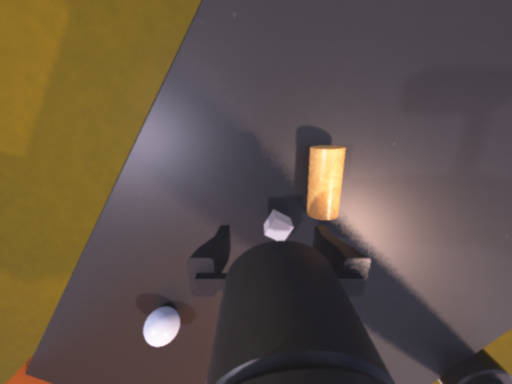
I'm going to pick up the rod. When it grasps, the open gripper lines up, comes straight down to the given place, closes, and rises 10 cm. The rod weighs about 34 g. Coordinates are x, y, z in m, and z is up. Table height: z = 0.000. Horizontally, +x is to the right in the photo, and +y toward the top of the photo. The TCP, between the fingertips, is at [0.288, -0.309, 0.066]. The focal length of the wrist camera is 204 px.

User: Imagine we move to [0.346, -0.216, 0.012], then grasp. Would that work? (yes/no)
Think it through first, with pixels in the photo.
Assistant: Open fingertips: [293, 121] and [367, 121]
Their height above the table: 0.012 m
Way in: clear.
Between the pads: nothing. They close 0.011 m to the side of it.
Answer: no
